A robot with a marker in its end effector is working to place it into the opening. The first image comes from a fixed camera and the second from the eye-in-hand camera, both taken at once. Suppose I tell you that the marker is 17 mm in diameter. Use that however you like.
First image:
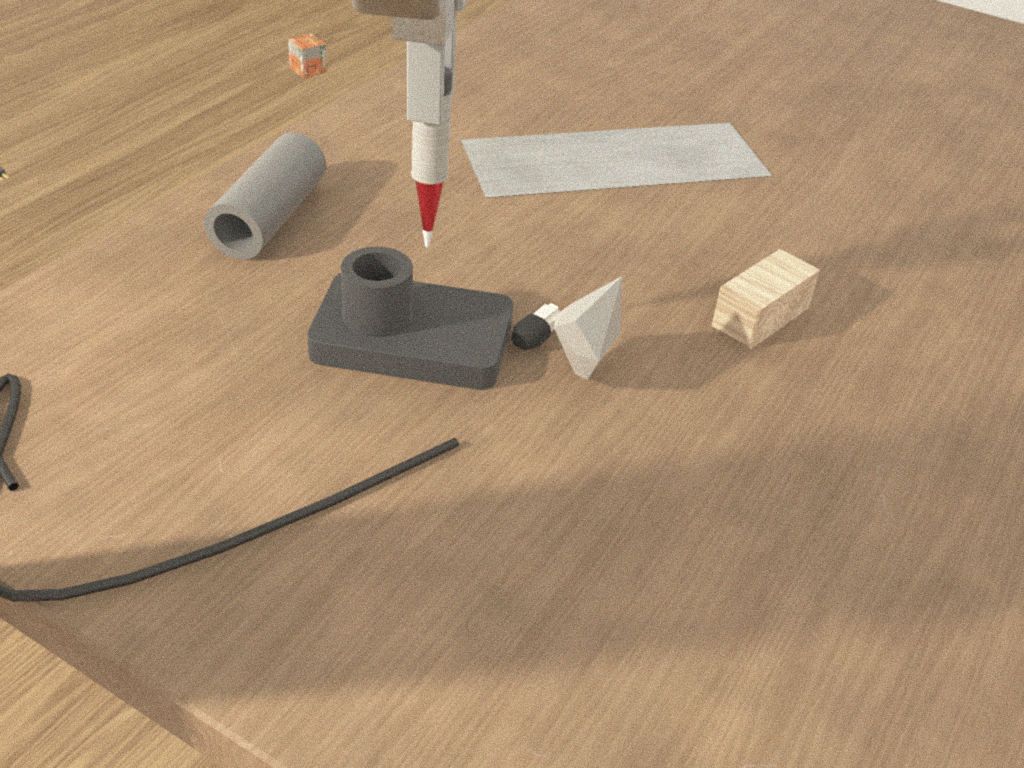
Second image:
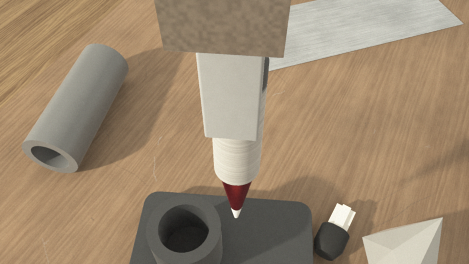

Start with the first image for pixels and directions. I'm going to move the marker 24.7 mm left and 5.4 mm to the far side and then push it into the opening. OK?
Not yet. Swing the marker's top 3 degrees to the near side, pivoting on its lower end. Then make that move, and push it straight in.
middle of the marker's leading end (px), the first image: [427, 246]
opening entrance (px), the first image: [377, 266]
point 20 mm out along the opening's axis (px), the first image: [376, 232]
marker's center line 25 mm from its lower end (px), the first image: [428, 201]
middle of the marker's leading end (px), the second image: [236, 216]
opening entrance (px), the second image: [183, 227]
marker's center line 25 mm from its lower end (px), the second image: [236, 185]
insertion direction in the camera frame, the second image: [0.00, 0.60, 0.80]
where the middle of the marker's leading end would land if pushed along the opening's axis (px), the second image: [236, 231]
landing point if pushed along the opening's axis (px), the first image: [426, 273]
